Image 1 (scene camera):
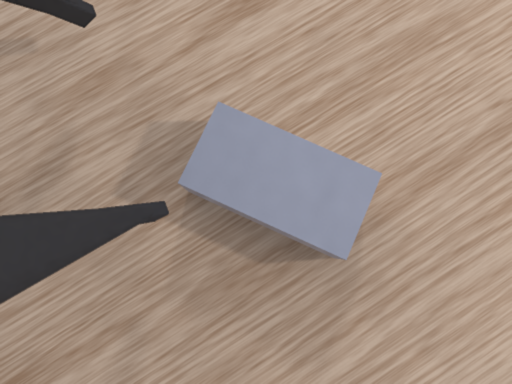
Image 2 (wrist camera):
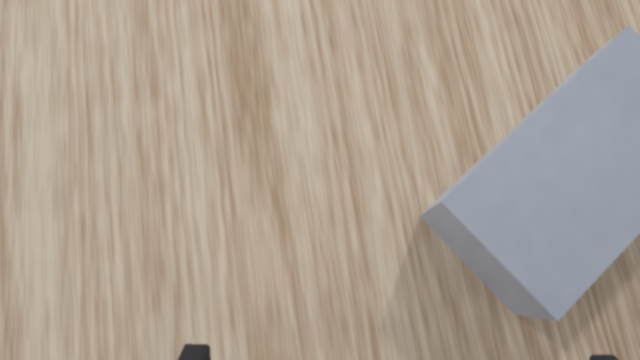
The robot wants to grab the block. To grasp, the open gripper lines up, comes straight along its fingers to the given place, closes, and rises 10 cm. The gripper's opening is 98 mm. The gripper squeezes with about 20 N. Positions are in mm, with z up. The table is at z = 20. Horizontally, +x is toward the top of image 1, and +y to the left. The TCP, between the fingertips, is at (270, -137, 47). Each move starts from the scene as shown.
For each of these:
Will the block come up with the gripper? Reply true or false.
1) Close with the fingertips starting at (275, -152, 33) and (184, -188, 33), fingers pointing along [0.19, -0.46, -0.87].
false
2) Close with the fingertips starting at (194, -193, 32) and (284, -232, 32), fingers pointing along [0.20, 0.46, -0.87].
true
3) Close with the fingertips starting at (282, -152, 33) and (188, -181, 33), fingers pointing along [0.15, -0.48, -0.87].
false
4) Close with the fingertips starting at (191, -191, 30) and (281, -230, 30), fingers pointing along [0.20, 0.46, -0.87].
true
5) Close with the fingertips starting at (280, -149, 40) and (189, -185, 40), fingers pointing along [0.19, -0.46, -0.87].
false
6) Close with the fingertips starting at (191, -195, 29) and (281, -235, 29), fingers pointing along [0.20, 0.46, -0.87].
true
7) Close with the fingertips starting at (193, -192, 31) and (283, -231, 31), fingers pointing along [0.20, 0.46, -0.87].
true
